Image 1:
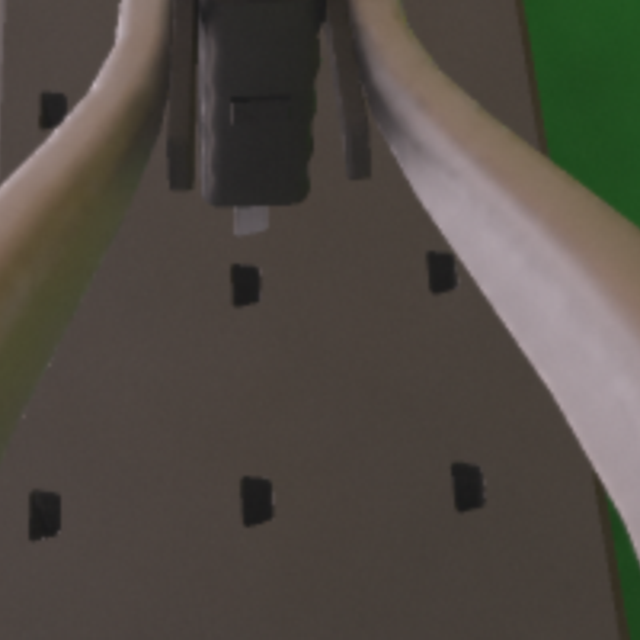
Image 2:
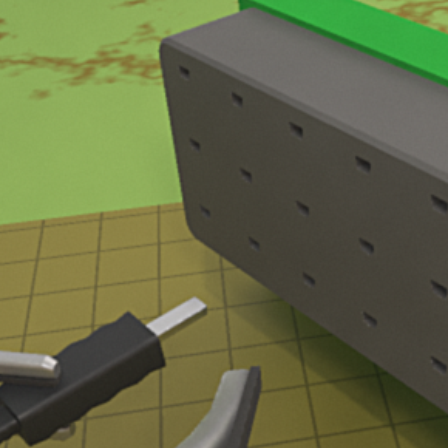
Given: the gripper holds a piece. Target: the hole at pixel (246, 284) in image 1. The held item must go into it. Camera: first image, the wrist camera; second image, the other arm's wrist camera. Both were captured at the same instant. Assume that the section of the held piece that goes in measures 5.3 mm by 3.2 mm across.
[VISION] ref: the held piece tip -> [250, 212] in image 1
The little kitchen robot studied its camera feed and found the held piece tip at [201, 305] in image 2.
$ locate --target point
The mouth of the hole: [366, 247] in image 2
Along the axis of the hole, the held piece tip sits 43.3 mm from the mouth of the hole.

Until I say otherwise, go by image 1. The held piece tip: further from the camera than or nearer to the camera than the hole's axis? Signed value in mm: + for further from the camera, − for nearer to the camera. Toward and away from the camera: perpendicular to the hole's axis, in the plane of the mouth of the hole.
-12.0

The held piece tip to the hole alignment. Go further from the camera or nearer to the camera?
Further

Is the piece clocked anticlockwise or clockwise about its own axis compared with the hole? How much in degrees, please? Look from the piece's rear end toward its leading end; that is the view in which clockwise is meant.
0°

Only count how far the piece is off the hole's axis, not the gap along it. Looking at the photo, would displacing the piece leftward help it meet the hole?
Yes

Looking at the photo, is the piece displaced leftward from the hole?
No
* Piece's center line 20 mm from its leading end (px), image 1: [253, 114]
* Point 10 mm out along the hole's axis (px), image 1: [243, 248]
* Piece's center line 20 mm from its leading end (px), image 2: [130, 347]
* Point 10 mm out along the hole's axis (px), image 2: [337, 263]
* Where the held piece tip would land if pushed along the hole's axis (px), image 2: [336, 233]
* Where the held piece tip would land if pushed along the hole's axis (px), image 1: [263, 379]

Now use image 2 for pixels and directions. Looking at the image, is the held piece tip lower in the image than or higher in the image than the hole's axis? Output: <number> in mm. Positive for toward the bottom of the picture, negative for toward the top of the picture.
-6.9

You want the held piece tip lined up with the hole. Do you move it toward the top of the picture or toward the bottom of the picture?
Down
